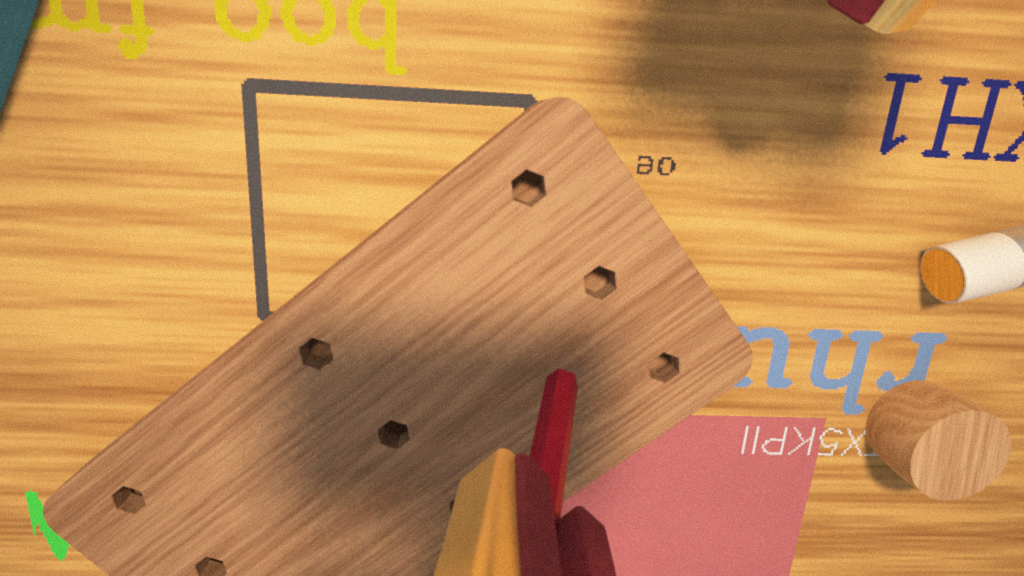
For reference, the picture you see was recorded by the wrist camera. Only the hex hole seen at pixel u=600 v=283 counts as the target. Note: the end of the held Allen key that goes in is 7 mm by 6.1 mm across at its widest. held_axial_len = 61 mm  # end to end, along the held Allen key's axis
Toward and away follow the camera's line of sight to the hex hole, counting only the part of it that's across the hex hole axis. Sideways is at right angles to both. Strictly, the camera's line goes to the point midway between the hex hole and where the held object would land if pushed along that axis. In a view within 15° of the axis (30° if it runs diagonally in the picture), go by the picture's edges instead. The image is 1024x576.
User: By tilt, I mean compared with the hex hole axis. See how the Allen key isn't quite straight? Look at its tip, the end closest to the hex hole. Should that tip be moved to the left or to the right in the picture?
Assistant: Left
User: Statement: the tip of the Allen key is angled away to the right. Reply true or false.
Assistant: true
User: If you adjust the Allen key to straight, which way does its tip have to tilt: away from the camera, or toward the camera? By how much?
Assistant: Away from the camera, 3 degrees
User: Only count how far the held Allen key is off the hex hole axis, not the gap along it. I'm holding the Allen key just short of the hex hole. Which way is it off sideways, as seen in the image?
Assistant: Left.
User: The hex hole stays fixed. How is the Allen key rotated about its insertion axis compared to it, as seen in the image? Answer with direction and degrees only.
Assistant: counterclockwise 6 degrees
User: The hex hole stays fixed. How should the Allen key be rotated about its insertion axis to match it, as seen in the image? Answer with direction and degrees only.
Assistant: clockwise 6 degrees
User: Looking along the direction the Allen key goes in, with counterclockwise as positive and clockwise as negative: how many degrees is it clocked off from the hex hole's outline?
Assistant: 6°
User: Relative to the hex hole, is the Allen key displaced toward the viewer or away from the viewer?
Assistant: Away from the viewer
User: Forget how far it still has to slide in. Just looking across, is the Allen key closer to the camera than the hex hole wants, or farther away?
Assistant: farther away
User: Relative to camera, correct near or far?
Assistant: Near
